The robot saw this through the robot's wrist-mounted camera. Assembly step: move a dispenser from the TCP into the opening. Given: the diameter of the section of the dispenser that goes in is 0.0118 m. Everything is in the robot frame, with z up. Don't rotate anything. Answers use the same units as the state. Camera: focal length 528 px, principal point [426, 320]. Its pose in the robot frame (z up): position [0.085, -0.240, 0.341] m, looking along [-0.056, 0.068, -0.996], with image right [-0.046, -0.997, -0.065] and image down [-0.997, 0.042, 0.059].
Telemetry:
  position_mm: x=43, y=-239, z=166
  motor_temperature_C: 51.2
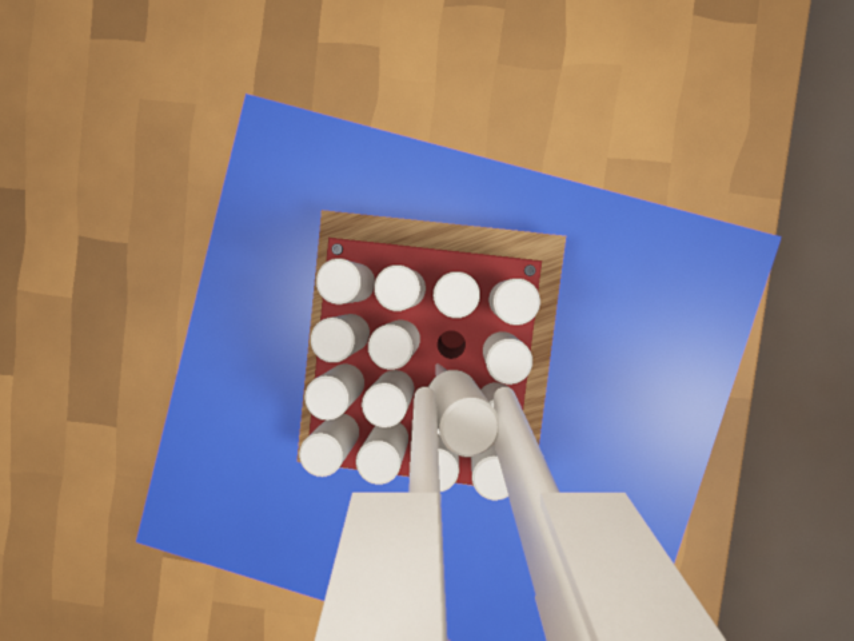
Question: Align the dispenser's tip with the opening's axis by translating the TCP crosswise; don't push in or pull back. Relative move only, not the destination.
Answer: x=9, y=-6, z=0
